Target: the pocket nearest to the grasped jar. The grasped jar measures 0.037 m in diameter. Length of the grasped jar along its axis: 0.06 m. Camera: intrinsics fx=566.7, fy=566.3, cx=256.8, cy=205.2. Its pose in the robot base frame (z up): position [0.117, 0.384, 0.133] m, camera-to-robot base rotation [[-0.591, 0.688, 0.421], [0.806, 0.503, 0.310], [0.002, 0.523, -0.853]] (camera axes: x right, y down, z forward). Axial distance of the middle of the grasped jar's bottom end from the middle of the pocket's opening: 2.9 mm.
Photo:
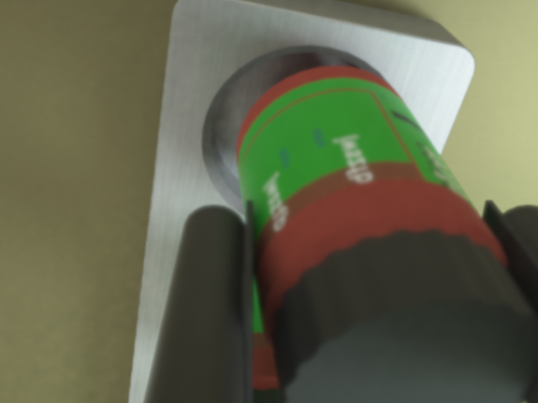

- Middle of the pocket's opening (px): [303, 146]
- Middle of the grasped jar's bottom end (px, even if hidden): [321, 143]
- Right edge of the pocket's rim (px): [396, 127]
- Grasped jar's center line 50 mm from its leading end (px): [392, 328]
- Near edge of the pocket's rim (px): [285, 57]
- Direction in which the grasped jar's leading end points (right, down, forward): [-0.11, -0.62, 0.78]

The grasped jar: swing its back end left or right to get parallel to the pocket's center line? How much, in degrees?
Left, 5°

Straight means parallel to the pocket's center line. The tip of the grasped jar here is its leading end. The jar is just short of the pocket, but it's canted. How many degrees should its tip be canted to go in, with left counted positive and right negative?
-5°

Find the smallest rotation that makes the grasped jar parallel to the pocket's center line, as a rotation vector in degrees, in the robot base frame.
[9, -2, 0]

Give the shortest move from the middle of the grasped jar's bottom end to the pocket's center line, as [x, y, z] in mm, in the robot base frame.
[3.9, -1.6, 0.0]

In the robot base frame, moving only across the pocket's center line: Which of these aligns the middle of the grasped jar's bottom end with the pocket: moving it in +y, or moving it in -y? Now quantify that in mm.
-y, 1.6 mm

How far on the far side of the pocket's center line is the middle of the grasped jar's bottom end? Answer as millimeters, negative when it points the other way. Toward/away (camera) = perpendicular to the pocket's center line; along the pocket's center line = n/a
-1.3

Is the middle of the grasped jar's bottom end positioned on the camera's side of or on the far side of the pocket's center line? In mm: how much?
Camera's side, 1.3 mm

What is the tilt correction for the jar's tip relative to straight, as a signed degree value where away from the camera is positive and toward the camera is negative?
+8°

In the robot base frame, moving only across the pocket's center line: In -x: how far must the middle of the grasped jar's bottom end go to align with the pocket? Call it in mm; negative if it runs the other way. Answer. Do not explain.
-3.9
